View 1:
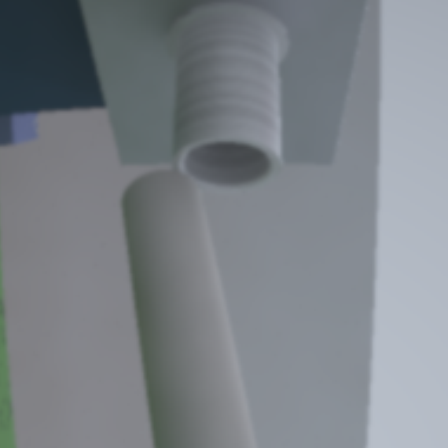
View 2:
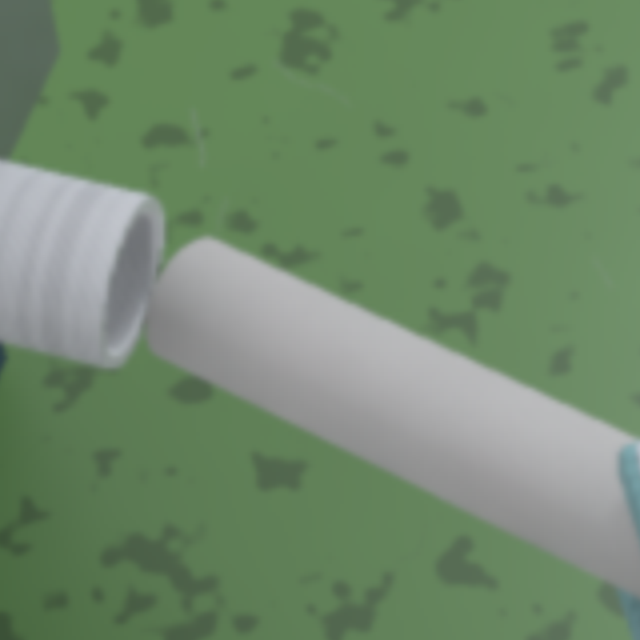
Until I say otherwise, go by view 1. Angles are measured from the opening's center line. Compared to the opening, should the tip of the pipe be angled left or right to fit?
Right.
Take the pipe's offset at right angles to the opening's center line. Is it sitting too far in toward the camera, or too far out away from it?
Too far out away from it
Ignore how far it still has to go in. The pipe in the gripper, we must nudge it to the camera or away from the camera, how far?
To the camera, 8 mm.
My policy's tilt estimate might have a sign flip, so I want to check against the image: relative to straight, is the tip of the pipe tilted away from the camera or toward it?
The tip is tilted away from the camera.
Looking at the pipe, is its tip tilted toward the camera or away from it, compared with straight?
away
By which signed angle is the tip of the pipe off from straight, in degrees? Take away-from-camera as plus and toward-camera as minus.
+19°
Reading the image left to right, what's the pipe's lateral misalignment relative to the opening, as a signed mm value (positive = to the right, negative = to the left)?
-11 mm
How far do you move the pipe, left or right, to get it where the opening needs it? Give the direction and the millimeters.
11 mm right
